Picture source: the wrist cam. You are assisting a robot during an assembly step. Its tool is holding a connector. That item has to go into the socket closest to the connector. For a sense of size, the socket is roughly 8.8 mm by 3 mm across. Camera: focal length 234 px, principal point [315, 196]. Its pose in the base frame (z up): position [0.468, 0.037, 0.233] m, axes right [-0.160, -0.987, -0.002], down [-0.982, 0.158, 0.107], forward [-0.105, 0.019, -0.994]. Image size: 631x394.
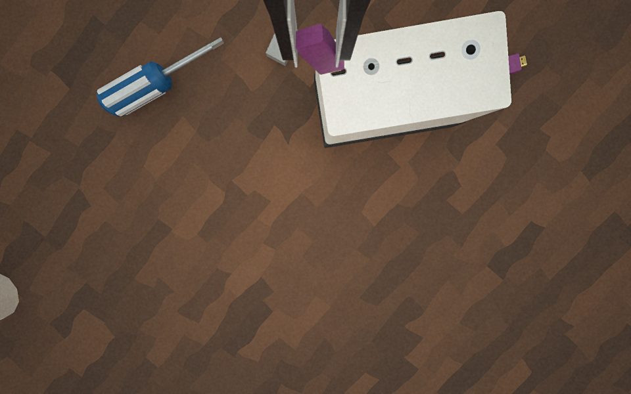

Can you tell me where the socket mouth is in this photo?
[338, 72]
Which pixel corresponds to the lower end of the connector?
[335, 69]
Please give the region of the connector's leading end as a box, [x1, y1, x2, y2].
[328, 65, 342, 73]
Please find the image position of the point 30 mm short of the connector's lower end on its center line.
[315, 45]
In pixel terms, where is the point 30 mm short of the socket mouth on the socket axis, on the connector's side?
[344, 44]
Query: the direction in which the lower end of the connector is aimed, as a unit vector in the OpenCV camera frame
[0.36, -0.15, 0.92]
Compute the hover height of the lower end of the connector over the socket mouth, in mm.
8.7 mm
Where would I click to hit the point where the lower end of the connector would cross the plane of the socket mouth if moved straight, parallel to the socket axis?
[334, 76]
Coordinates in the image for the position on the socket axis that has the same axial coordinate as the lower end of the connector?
[340, 65]
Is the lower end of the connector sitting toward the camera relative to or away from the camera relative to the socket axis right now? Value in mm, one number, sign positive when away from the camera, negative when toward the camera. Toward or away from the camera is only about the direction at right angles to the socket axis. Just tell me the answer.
-2.6
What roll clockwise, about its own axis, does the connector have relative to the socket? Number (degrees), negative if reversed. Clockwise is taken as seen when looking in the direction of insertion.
4.8
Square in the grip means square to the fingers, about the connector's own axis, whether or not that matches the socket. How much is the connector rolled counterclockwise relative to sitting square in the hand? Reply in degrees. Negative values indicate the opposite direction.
5.3
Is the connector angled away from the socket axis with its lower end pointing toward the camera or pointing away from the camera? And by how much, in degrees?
Away, 7.8°
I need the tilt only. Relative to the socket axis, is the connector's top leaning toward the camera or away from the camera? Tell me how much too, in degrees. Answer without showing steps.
Toward, 7.8°
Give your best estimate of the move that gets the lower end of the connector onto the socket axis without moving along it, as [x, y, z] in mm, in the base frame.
[1.7, -2.9, 0.0]
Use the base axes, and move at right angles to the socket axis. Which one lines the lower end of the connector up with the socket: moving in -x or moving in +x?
+x
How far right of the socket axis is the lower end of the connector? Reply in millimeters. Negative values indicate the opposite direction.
-2.1
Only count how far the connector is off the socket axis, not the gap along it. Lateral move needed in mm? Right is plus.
2.1 mm
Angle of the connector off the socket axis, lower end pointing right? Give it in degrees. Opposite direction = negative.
19.9
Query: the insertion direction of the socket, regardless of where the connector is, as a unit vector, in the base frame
[0.00, 0.00, -1.00]
